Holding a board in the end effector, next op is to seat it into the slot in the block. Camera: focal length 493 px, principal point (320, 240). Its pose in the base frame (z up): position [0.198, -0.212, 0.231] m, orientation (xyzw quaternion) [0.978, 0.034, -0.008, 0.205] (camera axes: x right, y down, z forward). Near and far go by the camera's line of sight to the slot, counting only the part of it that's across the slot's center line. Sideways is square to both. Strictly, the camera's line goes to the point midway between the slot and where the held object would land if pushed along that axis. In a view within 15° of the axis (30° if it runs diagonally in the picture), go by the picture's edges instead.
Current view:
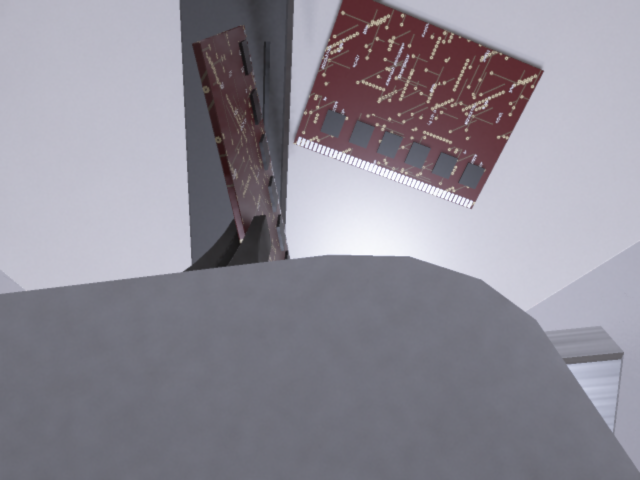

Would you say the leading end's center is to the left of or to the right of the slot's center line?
right
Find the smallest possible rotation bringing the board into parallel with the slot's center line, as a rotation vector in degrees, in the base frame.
[-2, -3, 0]
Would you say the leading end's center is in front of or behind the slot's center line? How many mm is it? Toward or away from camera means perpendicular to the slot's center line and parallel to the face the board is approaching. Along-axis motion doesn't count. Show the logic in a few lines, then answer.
Leading end at (270, 168), slot at (264, 160)
Gap along the axis ≈ 36.5 mm
Pushed straight in, it lands at (281, 144)
Its miss has a component of 21.2 px toward the viewer
Scale that way ≈ 2.32 px/mm
Offset = 21.2 / 2.32 = 9.1 mm
Answer: in front, 9.1 mm
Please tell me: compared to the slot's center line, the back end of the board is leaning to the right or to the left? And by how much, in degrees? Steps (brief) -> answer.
Leading end at (270, 168)
30 mm back along its center line: (263, 199)
If it were straight, that would be at (257, 195)
The difference has a component of 6.6 px to the right
At about 3.45 px/mm, that's 6.6 / 3.45 = 1.9 mm
Its back end leans asin(1.9 / 30) = 4° that way, so its leading end points to the left
Answer: right, 4°
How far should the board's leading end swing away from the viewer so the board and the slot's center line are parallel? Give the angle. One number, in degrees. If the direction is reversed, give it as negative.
+1
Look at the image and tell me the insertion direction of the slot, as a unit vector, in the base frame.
[0.00, 0.00, -1.00]
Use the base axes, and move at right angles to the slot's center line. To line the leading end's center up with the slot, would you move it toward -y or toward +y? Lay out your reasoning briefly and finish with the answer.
Move to the right ≈ -3.2 mm, along [0.91, -0.41, 0.00]
Move away from the viewer ≈ 9.1 mm, along [-0.41, -0.91, 0.00]
y: -3.2 × -0.41 + 9.1 × -0.91 = -7.0 mm
Answer: -y
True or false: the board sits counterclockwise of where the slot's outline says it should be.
True.
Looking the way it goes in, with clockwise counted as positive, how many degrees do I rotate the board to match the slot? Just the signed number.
+12
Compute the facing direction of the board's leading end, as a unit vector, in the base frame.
[-0.05, 0.04, -1.00]
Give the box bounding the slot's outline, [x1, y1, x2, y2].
[260, 45, 270, 256]
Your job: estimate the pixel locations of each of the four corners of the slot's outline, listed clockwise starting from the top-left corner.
(263, 45), (270, 45), (265, 256), (260, 256)
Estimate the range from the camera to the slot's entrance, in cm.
21.2 cm
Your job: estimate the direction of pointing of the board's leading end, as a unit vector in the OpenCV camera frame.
[-0.02, -0.44, 0.90]
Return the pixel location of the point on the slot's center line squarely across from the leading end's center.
(251, 186)
